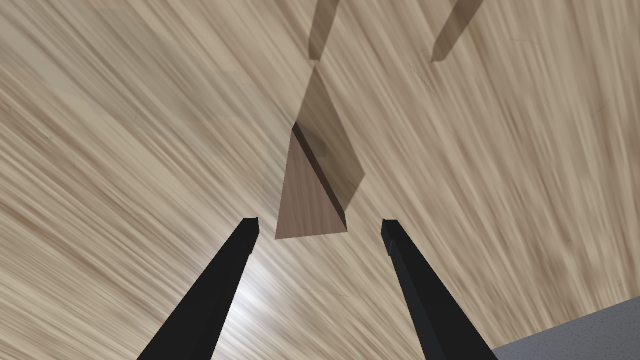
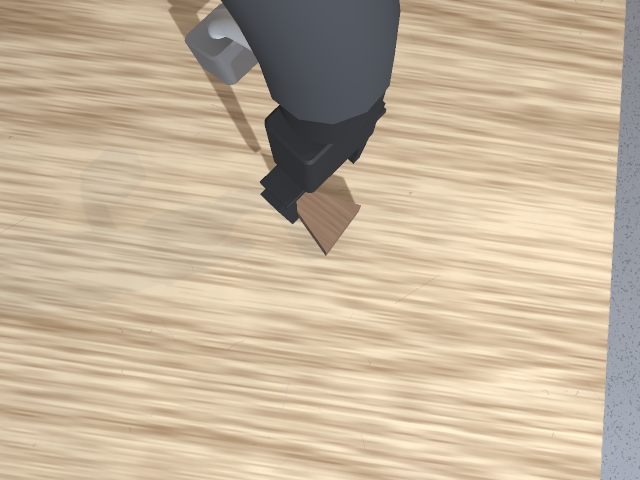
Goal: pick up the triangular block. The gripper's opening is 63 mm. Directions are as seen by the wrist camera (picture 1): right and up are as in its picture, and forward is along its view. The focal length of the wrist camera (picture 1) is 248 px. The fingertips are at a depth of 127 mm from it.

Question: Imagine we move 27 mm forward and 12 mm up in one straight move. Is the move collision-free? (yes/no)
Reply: yes

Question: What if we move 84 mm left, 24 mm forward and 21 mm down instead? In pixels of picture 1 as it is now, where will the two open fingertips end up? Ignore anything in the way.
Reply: (130, 252) and (233, 253)

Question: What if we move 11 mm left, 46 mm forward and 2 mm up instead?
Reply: (259, 209) and (350, 210)

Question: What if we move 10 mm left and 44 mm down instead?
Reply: (239, 310) and (362, 312)

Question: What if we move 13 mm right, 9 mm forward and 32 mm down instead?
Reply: (286, 280) and (401, 281)

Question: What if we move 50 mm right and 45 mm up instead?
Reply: (356, 137) and (479, 139)

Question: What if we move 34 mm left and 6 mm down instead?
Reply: (193, 235) and (316, 237)

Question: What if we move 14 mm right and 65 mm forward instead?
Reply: (297, 209) and (378, 210)
